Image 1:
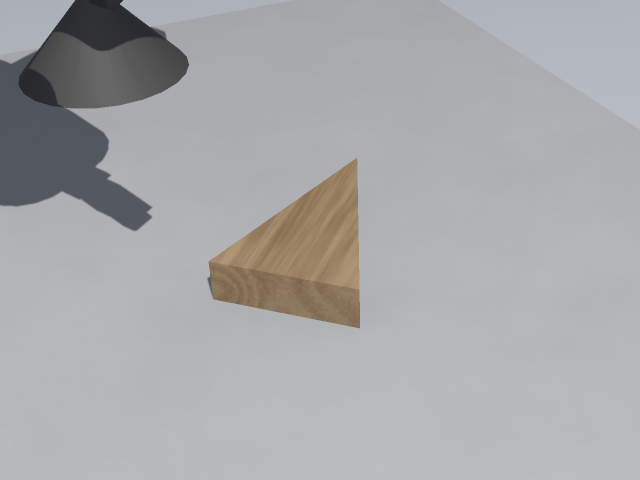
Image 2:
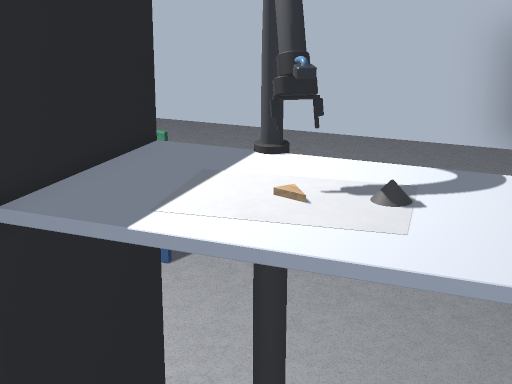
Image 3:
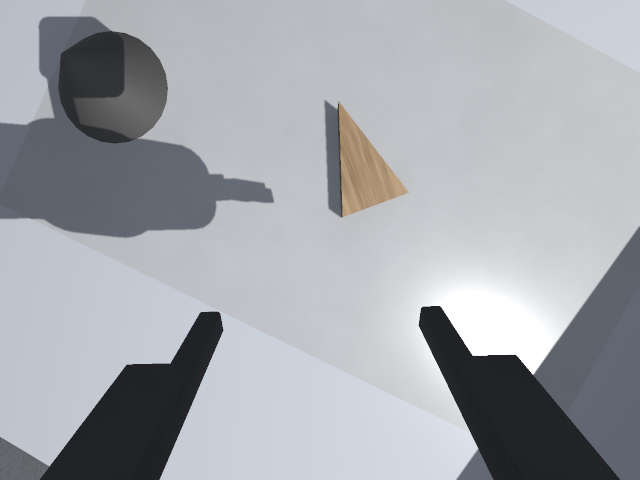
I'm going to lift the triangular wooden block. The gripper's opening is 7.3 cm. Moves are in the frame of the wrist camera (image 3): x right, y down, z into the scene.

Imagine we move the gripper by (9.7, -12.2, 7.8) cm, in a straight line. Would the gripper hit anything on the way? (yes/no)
no

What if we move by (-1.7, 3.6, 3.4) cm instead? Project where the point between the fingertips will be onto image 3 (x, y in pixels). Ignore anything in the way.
(284, 371)

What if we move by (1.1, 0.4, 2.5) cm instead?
(345, 311)
